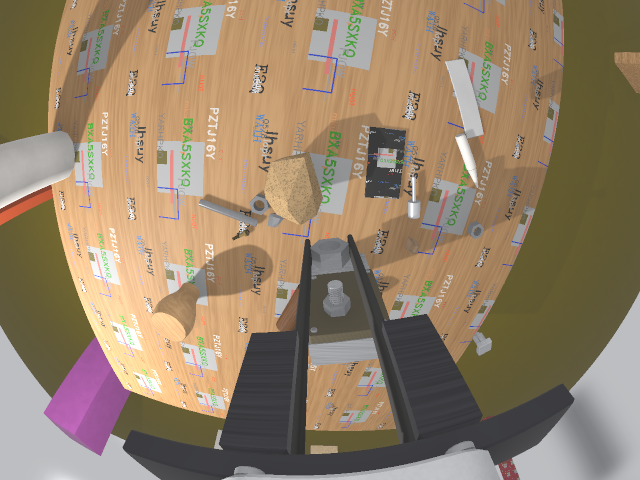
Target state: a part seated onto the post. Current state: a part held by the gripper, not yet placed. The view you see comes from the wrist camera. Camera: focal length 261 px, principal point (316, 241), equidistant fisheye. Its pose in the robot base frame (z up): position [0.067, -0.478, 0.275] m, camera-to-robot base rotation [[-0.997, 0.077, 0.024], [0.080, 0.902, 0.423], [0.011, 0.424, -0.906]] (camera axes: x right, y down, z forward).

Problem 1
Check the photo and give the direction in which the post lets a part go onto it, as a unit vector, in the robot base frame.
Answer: [-0.04, 1.00, 0.00]
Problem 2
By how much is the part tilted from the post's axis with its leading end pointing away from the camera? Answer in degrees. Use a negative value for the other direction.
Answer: 0
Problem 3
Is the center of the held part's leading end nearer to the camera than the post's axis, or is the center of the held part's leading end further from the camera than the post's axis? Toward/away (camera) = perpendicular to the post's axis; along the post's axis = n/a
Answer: Nearer
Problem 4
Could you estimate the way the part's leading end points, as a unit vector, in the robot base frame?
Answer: [-0.04, 1.00, 0.00]
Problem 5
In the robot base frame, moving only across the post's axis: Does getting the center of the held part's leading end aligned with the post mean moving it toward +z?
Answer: No
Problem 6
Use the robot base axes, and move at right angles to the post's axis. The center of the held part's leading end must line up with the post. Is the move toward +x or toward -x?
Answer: -x
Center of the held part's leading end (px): (331, 261)
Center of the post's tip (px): (334, 284)
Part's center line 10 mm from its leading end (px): (329, 246)
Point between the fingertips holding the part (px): (329, 245)
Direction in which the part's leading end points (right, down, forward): [0.12, 0.90, 0.42]
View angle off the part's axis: 60°
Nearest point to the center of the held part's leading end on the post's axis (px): (330, 235)
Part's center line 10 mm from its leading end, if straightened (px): (329, 246)
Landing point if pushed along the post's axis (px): (336, 315)
